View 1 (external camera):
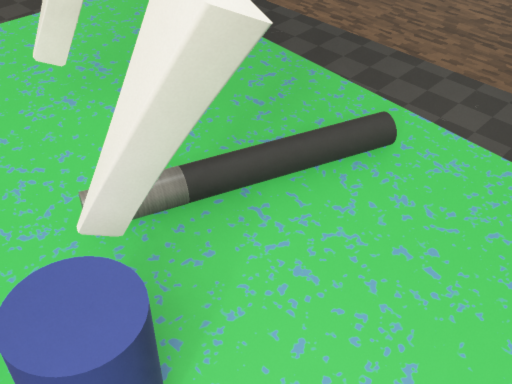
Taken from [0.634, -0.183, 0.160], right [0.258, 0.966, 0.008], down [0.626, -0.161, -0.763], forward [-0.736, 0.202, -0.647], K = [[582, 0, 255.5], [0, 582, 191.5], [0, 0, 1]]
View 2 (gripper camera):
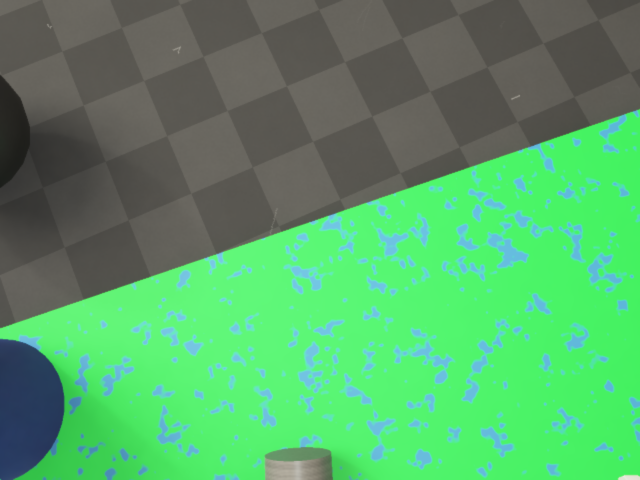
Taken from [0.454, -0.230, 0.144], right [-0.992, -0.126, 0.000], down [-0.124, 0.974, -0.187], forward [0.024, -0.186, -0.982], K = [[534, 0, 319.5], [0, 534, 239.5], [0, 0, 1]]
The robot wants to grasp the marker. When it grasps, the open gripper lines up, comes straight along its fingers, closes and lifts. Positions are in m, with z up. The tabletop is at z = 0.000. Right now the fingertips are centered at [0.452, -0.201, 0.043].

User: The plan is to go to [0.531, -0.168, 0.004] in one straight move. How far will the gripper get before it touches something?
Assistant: About 0.012 m
